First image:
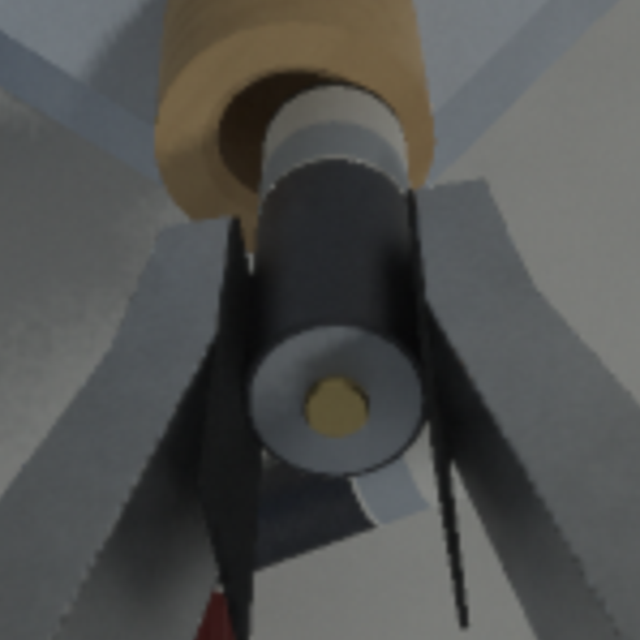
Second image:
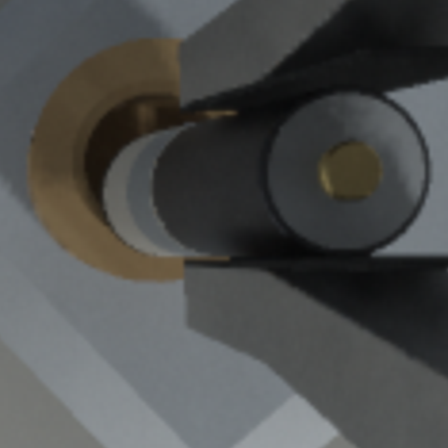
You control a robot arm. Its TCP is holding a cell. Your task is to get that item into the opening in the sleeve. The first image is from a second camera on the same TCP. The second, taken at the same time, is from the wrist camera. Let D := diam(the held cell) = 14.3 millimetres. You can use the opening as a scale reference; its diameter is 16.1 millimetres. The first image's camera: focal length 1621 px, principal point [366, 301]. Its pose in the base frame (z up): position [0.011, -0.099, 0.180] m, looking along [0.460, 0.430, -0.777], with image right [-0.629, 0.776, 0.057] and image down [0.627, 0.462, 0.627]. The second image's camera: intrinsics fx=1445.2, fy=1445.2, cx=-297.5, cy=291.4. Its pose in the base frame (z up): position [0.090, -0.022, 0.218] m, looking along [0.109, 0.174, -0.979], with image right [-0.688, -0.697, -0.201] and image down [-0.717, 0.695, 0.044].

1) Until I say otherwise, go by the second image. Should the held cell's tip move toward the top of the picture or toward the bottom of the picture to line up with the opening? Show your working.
Tip at [160, 195], opening at [155, 160]
Gap along the axis ≈ 1.4 mm
Pushed straight in, it lands at [158, 195]
Its miss has a component of 35.0 px toward the bottom of the picture
Scale that way ≈ 8.49 px/mm
Offset = 35.0 / 8.49 = 4.1 mm
=> up
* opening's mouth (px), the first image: [295, 146]
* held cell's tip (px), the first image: [335, 145]
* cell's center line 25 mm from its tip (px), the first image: [335, 254]
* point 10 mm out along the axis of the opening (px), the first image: [297, 203]
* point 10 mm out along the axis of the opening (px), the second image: [164, 156]
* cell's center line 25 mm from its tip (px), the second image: [237, 185]
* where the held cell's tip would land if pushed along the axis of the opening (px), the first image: [334, 137]

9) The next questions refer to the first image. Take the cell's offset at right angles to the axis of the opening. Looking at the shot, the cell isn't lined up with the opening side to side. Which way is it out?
Right

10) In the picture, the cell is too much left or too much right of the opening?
Too much right
